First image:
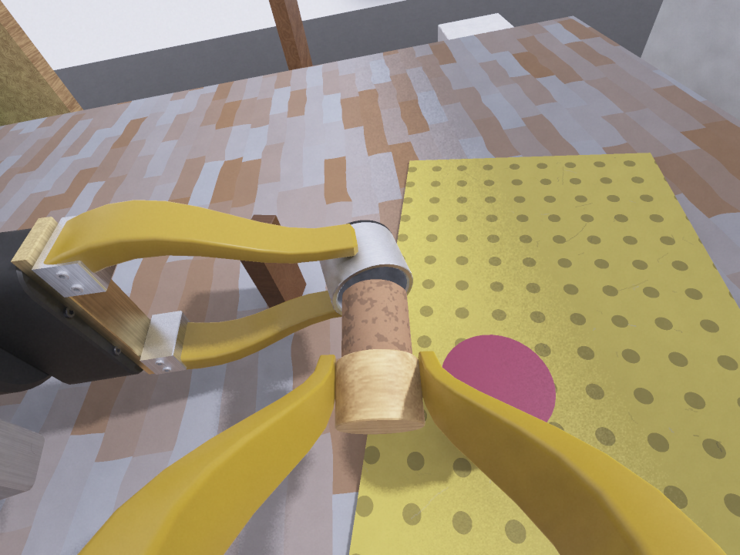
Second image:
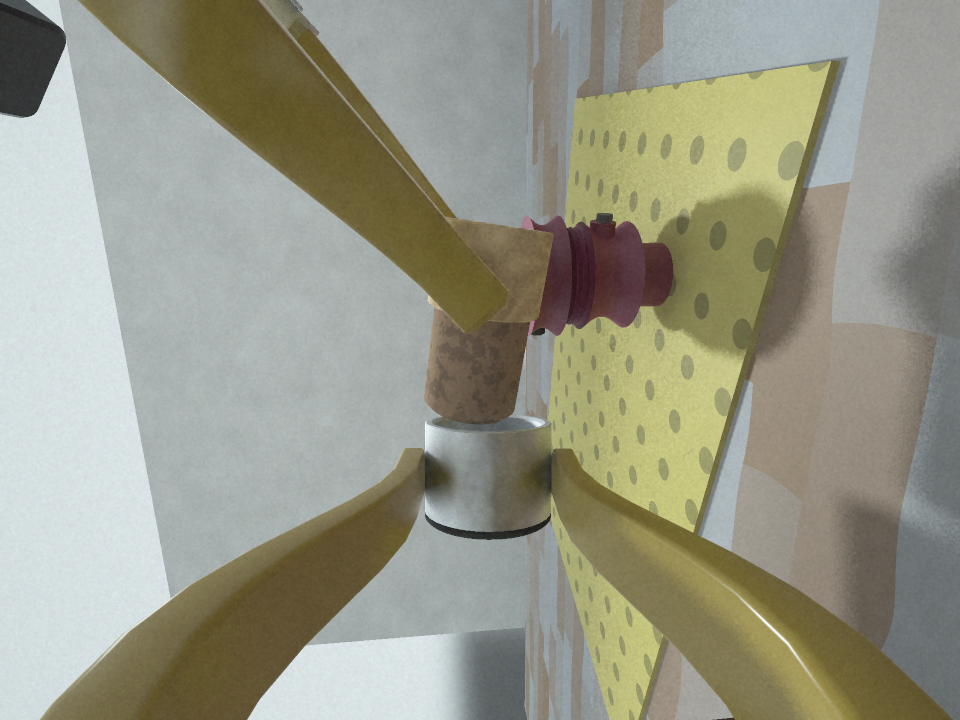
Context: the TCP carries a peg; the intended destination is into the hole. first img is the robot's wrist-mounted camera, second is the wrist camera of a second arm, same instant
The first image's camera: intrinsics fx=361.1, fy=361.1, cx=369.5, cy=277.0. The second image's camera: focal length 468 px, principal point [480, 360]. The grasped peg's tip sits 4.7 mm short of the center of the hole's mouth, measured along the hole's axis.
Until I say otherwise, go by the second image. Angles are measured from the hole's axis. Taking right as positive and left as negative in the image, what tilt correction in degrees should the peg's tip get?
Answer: 8°
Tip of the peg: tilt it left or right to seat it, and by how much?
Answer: Right by 8°
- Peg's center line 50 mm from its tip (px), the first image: [379, 407]
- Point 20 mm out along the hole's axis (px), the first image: [386, 327]
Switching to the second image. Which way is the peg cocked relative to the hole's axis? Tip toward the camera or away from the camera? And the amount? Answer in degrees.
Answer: Away, 16°
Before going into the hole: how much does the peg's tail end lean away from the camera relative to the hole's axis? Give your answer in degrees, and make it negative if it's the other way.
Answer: -16
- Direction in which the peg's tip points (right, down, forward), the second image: [-0.14, 0.95, 0.29]
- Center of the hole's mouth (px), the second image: [488, 421]
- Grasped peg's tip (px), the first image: [374, 293]
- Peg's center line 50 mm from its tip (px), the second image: [491, 249]
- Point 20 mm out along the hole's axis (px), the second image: [488, 359]
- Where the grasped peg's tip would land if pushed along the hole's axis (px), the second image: [468, 421]
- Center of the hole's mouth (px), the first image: [373, 293]
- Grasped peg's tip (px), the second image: [468, 407]
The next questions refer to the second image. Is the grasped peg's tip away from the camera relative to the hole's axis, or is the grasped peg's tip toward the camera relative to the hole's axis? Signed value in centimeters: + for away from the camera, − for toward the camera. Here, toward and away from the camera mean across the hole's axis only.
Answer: -0.1
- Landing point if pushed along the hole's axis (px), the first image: [371, 285]
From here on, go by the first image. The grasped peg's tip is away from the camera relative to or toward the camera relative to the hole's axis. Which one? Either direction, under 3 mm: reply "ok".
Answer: Toward
